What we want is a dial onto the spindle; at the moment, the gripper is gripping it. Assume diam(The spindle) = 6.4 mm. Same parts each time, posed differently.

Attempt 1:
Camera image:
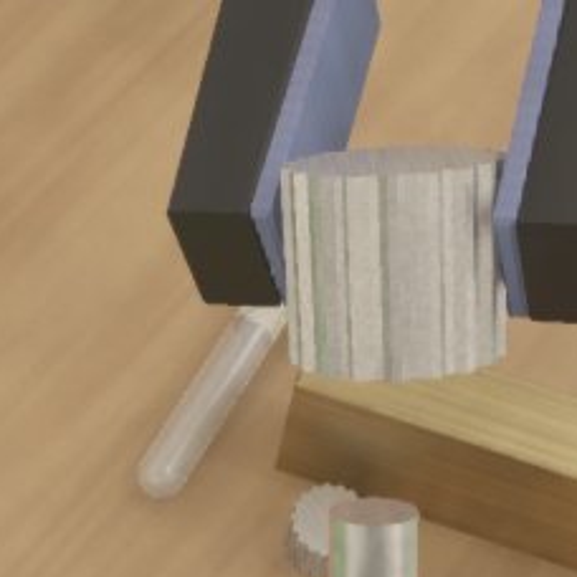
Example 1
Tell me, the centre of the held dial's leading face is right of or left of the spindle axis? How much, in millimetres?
2 mm right
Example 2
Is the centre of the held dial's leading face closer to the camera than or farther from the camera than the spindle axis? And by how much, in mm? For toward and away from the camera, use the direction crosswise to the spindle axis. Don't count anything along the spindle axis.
6 mm farther
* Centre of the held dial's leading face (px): [397, 353]
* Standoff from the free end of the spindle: 10 mm

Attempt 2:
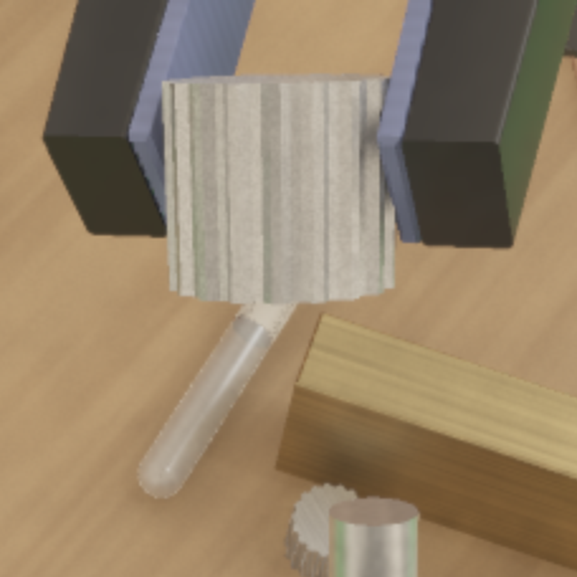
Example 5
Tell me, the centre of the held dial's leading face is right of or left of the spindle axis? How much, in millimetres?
6 mm left
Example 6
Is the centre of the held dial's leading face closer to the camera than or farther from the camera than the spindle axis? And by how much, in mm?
2 mm farther
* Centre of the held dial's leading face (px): [282, 285]
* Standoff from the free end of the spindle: 16 mm

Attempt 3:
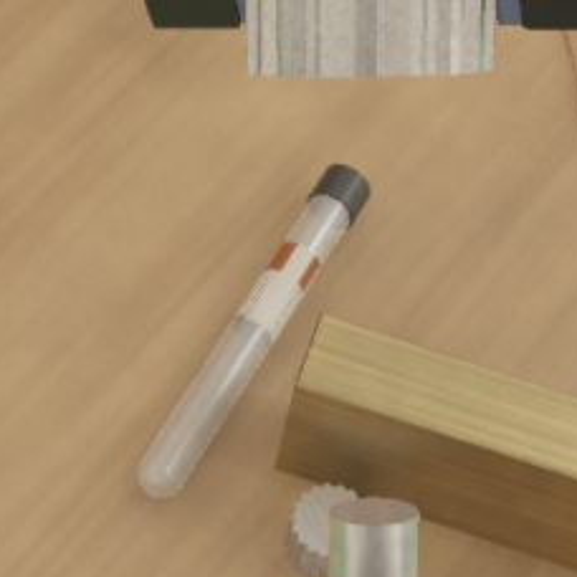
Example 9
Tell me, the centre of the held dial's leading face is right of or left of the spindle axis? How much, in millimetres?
1 mm left
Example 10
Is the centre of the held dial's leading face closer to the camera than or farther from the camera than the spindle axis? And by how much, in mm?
2 mm closer
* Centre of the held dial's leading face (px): [369, 71]
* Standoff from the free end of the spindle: 30 mm

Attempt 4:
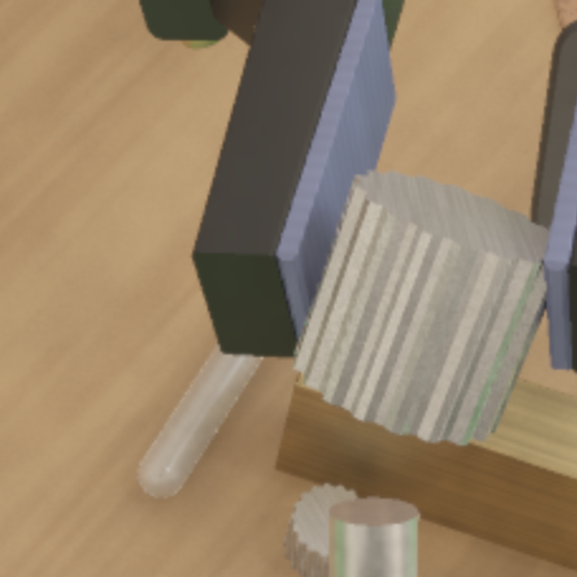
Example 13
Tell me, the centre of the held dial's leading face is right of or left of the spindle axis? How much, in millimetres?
1 mm right
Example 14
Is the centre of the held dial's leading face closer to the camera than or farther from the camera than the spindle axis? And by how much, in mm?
6 mm farther
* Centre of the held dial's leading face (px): [394, 392]
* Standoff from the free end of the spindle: 7 mm

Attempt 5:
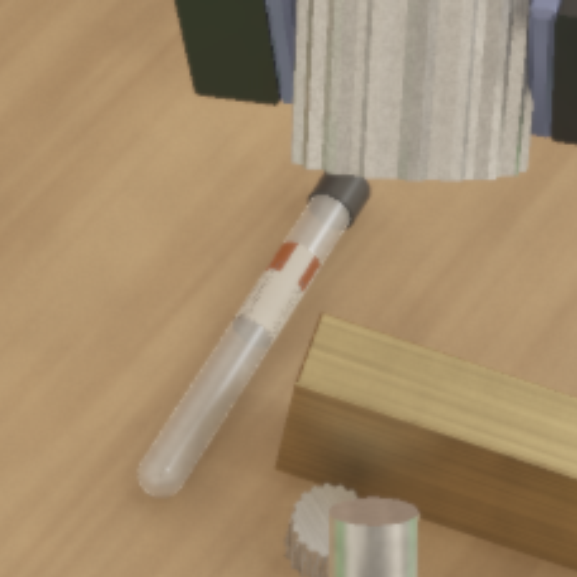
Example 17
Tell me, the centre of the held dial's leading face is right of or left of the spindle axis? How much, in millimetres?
2 mm right
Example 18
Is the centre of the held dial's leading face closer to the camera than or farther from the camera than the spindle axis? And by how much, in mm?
1 mm farther
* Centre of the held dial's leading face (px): [408, 163]
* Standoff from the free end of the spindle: 24 mm

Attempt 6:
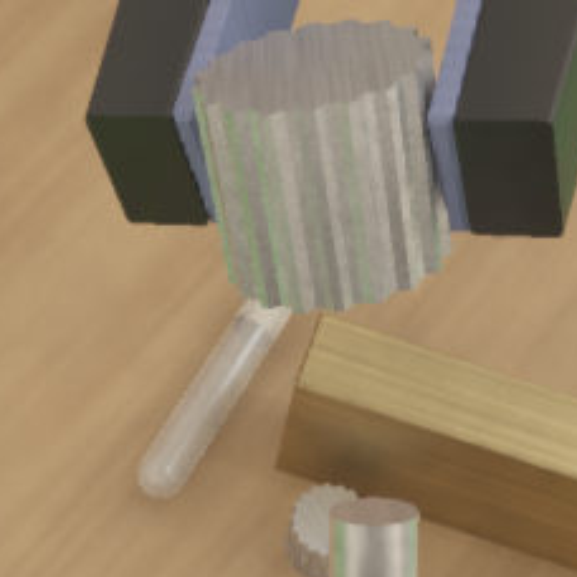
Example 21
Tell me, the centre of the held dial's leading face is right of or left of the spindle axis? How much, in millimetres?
2 mm left
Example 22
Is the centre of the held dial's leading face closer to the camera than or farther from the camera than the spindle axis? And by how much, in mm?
3 mm farther
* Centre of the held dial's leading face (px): [339, 257]
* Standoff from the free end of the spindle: 18 mm

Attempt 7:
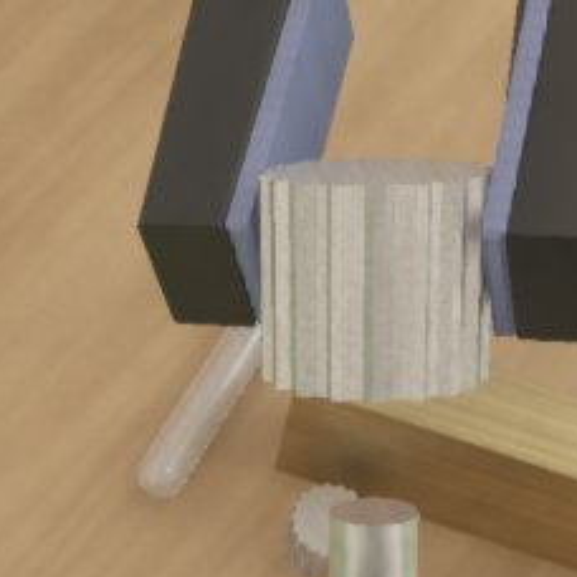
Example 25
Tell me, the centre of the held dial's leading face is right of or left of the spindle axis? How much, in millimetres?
0 mm
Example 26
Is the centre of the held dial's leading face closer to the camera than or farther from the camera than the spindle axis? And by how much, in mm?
0 mm
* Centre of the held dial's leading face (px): [374, 374]
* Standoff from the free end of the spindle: 10 mm
